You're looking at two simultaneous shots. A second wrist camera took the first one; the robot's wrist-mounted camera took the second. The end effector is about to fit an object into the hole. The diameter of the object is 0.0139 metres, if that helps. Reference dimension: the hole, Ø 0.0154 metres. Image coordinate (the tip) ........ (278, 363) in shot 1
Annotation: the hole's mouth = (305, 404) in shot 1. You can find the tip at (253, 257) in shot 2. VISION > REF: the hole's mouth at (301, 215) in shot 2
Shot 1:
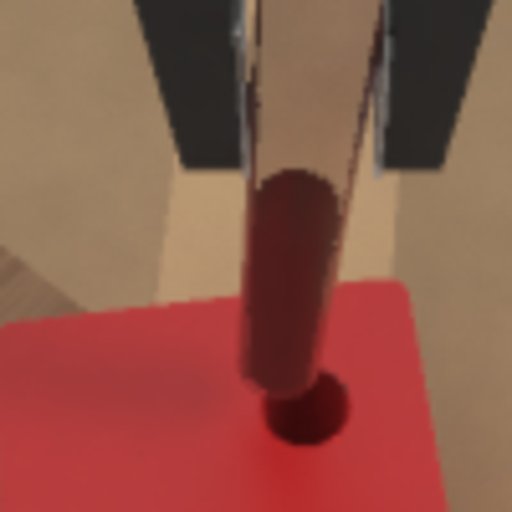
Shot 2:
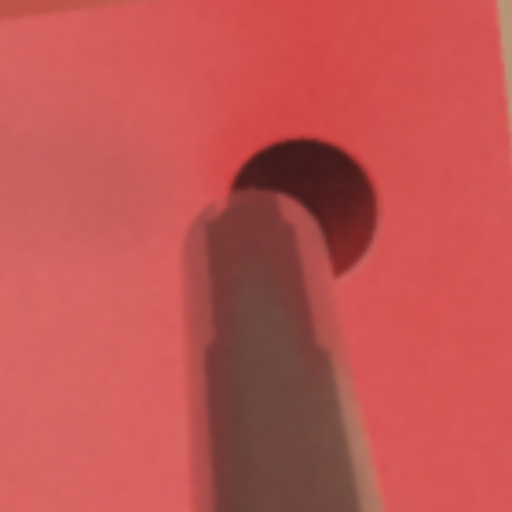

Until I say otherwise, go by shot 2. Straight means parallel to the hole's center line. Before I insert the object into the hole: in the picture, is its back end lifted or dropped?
Dropped

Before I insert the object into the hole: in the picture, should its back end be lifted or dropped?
Lifted
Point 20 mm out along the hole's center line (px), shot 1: (305, 357)
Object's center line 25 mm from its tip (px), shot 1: (285, 302)
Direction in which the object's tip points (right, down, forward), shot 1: [-0.06, 0.34, 0.94]
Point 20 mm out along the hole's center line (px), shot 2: (300, 269)
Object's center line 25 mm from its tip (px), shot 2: (265, 349)
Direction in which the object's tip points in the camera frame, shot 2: [-0.06, -0.41, 0.91]
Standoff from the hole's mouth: 17.0 mm
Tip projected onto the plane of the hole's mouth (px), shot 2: (257, 212)
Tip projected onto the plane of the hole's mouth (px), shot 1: (280, 403)

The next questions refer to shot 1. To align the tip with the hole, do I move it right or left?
Right

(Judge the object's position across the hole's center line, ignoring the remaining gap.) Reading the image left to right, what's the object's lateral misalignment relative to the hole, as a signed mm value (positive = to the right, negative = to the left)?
-4.4 mm
